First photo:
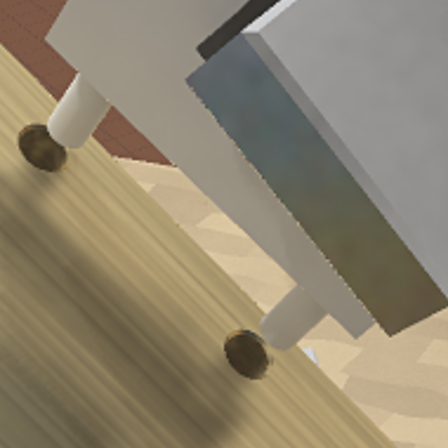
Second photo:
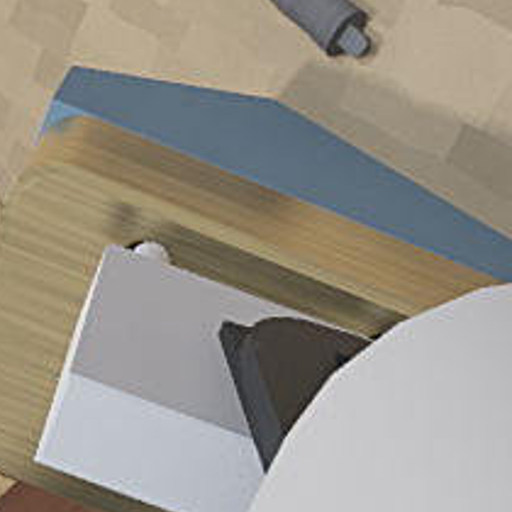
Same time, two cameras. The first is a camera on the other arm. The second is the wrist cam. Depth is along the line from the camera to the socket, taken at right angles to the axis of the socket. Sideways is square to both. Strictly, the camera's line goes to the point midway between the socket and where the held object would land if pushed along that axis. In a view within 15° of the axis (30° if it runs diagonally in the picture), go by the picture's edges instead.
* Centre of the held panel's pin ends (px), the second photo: (272, 304)
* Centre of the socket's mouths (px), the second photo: (260, 310)
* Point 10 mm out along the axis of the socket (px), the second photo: (262, 338)
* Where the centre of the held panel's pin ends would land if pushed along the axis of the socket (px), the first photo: (162, 246)
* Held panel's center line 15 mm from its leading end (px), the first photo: (227, 168)

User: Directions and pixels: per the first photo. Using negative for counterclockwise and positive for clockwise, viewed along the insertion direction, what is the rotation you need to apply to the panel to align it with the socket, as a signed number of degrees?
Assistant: +2°

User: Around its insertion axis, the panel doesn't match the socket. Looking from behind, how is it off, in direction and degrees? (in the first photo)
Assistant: Counter-clockwise by 2°

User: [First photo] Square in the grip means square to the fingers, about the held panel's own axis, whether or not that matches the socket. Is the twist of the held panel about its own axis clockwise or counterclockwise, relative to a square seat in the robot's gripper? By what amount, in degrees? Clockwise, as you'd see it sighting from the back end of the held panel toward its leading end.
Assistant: 0°
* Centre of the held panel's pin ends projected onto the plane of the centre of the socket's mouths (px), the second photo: (271, 297)
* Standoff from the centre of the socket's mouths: 2.7 mm
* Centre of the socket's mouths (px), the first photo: (148, 252)
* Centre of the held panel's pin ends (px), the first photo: (171, 235)

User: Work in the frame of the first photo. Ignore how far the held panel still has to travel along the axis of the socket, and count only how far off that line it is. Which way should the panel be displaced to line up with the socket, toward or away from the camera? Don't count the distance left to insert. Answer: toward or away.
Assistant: toward

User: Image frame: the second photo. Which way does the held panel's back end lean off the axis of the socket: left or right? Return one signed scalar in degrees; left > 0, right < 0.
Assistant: +1
